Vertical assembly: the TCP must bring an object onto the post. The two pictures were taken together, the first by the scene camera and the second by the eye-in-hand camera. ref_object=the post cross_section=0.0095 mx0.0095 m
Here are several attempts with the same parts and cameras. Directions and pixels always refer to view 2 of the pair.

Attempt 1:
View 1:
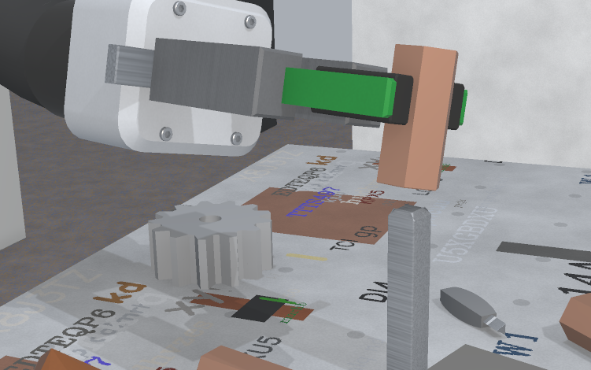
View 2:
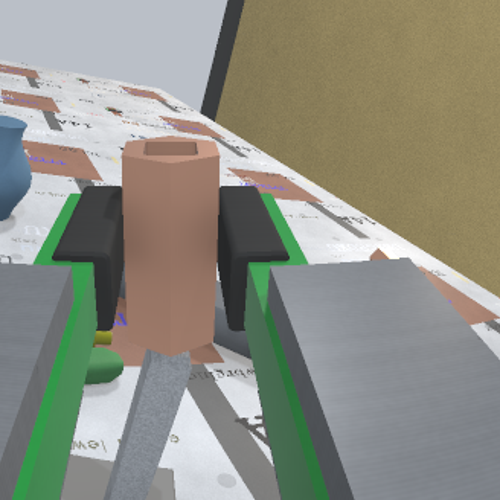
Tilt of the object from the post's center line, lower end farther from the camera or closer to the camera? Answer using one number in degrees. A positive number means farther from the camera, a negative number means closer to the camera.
+3
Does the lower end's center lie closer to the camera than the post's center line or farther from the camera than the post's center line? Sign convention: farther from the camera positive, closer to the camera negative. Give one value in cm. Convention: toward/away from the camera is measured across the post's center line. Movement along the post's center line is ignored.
-0.23

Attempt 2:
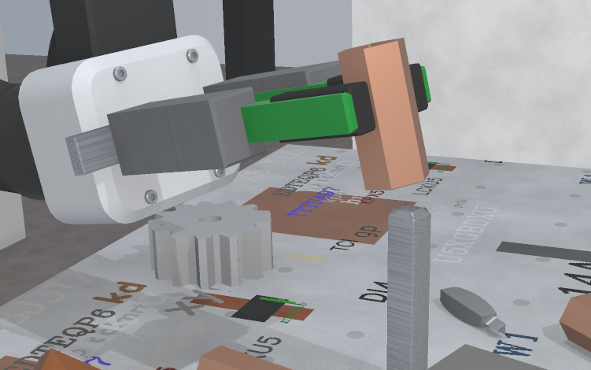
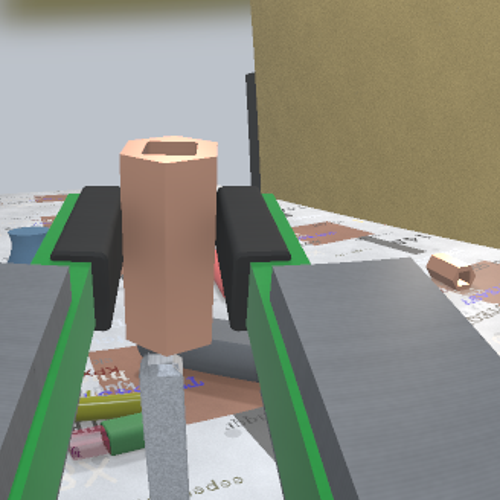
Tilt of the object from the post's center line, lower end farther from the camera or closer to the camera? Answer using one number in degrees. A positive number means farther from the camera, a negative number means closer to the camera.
+12
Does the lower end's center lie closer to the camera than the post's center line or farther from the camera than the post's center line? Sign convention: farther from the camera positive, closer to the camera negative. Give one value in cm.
-0.26

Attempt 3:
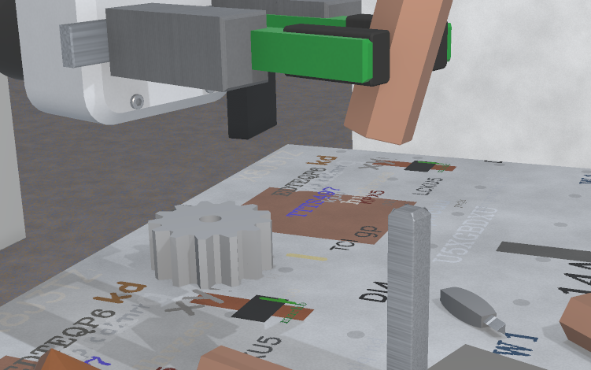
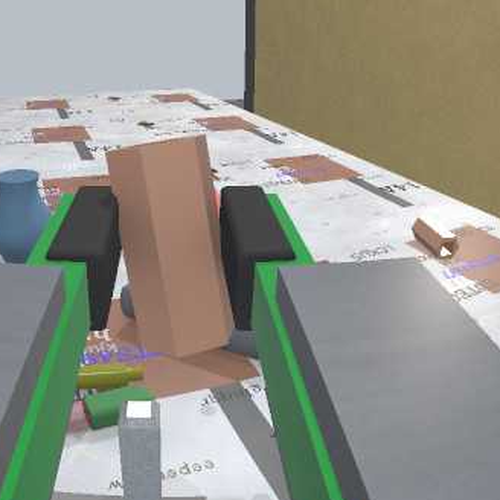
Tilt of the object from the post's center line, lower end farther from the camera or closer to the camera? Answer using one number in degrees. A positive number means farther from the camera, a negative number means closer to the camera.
-12
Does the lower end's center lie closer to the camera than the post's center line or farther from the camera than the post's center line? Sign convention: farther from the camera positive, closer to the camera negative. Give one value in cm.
-0.39

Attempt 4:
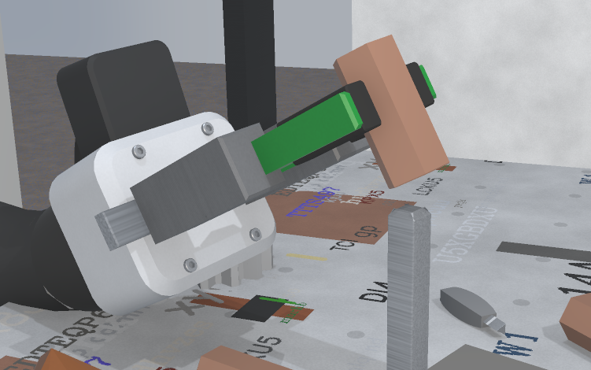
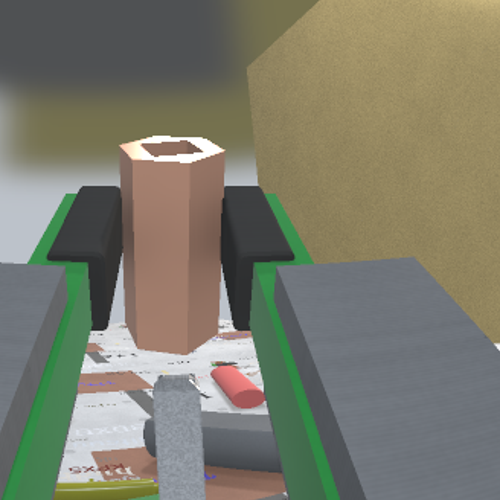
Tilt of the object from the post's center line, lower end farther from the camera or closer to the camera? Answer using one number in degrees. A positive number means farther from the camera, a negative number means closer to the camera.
+28
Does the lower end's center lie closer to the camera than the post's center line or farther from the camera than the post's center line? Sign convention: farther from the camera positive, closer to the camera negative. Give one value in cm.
+0.27
